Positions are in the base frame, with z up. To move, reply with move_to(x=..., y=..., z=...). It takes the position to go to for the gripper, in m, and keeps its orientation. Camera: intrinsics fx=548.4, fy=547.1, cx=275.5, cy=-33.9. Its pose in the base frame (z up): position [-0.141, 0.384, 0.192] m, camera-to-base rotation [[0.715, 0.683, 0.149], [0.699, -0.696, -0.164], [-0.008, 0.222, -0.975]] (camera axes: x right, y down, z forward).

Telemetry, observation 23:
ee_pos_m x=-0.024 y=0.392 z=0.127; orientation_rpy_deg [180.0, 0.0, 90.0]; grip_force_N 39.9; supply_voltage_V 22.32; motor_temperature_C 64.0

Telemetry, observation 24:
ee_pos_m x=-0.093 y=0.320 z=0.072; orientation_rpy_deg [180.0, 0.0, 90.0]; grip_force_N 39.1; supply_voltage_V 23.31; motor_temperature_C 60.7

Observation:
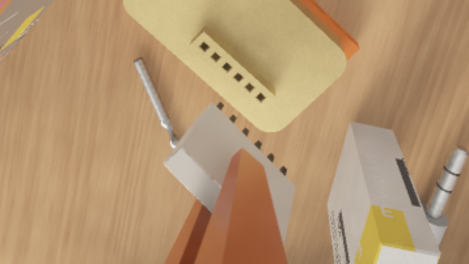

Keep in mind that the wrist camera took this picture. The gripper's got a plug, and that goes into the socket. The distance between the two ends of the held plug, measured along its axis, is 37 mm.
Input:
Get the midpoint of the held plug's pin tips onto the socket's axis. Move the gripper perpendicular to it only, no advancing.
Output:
move_to(x=-0.104, y=0.321, z=0.072)
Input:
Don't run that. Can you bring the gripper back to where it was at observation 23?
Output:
move_to(x=-0.024, y=0.392, z=0.127)
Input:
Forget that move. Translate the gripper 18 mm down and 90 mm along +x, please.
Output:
move_to(x=-0.003, y=0.320, z=0.054)
